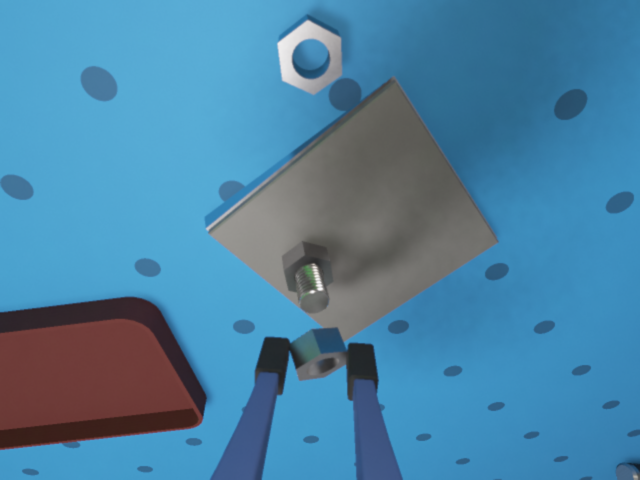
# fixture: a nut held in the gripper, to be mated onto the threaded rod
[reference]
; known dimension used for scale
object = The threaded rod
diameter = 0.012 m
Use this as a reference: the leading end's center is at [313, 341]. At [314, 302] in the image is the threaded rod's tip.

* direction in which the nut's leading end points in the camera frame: [-0.32, -0.73, 0.61]
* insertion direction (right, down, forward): [-0.15, -0.56, 0.82]
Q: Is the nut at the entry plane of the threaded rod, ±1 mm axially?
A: no
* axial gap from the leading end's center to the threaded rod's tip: 9.2 mm
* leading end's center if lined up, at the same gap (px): [317, 320]
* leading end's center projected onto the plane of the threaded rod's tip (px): [310, 324]
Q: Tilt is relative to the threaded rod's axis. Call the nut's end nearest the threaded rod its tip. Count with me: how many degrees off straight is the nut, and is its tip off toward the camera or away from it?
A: 17 degrees, toward the camera.
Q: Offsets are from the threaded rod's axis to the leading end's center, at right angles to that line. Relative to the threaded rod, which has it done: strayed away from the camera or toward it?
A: away
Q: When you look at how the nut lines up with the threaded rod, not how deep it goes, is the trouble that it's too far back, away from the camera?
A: Yes
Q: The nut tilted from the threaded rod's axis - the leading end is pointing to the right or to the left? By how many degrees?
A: left, 9°
